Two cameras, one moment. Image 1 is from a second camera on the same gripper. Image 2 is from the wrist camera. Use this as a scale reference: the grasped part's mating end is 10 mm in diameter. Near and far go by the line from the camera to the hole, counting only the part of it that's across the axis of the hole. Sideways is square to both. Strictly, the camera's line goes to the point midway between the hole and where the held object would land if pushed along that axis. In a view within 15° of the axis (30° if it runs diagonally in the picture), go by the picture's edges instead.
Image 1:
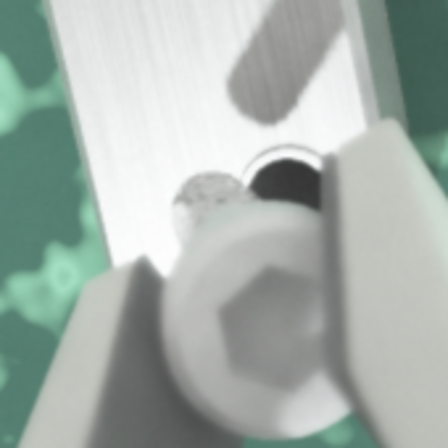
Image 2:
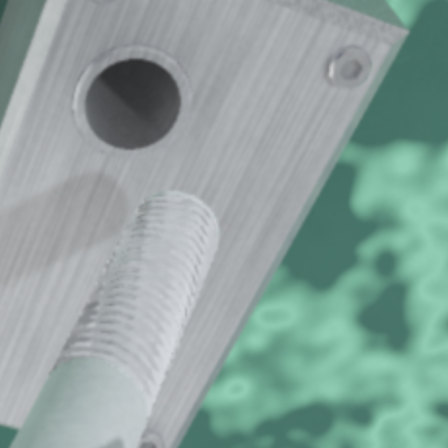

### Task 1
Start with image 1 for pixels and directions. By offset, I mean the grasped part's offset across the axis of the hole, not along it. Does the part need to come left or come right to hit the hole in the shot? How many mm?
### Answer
Right, 7.7 mm
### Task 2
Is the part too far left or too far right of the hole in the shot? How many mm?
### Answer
Left, 7.7 mm
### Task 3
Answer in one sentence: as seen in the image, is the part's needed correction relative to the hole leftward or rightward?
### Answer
Its needed correction is rightward.
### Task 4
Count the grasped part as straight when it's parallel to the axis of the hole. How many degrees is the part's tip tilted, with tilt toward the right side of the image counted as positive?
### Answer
-9°
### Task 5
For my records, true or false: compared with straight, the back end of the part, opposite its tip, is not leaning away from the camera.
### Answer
True
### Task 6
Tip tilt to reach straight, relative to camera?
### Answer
16° toward the camera.
